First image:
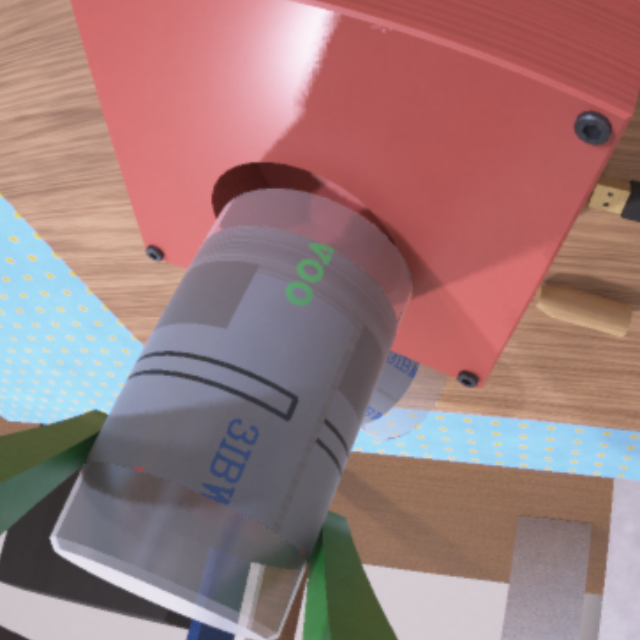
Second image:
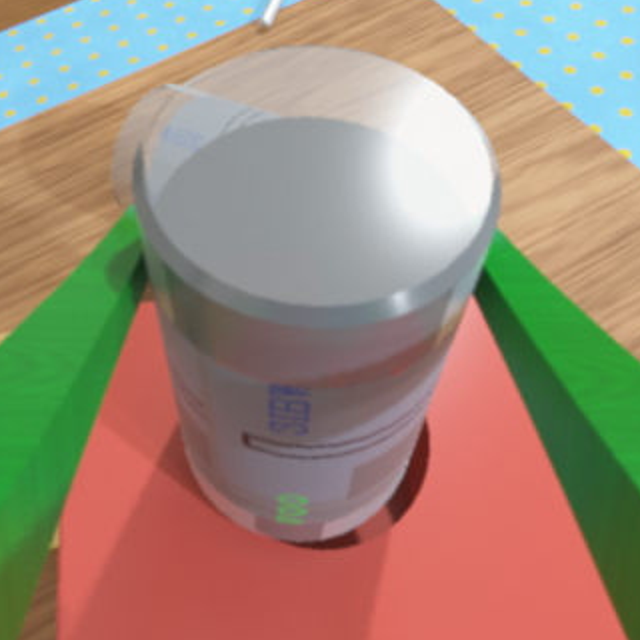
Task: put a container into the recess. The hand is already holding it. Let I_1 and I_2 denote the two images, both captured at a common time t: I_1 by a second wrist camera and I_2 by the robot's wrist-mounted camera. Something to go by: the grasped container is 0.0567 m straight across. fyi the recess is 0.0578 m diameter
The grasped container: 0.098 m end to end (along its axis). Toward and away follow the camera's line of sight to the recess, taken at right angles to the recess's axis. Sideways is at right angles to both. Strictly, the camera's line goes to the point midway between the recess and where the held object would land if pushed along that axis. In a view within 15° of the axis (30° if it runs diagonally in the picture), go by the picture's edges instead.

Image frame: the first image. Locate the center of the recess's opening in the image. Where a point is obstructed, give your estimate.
(303, 238)
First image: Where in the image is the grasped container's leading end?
(314, 257)
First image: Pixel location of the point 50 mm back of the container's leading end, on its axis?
(240, 413)
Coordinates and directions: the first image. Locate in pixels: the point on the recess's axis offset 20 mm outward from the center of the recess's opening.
(270, 293)
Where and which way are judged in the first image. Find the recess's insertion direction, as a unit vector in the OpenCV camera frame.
[0.40, -0.87, 0.28]
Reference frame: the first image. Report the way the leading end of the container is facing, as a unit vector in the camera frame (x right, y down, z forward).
[0.34, -0.89, 0.31]
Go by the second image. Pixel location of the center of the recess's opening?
(317, 426)
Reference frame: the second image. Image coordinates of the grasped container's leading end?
(297, 420)
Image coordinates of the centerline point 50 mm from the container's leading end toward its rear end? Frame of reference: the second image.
(305, 317)
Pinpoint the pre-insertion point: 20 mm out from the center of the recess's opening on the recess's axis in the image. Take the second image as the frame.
(326, 389)
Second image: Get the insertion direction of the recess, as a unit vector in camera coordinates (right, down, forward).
[-0.08, 0.71, 0.70]
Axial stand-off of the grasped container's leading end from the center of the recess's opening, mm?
4.2 mm
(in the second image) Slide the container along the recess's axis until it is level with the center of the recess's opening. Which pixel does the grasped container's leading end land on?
(296, 427)
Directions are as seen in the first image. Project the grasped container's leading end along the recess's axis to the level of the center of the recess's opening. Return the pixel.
(321, 246)
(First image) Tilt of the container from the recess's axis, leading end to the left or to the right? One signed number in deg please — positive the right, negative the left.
-3
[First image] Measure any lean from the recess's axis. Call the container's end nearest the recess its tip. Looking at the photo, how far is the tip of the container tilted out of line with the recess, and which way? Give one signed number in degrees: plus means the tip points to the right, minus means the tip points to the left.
-3°
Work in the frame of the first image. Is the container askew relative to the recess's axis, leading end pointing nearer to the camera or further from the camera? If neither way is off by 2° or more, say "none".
Further
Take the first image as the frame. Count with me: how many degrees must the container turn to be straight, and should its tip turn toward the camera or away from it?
2 degrees, toward the camera.
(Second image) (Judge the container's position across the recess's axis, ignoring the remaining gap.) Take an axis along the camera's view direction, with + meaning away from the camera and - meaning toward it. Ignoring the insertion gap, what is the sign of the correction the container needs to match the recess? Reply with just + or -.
+
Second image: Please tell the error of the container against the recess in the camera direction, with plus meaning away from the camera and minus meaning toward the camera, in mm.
-1.7 mm
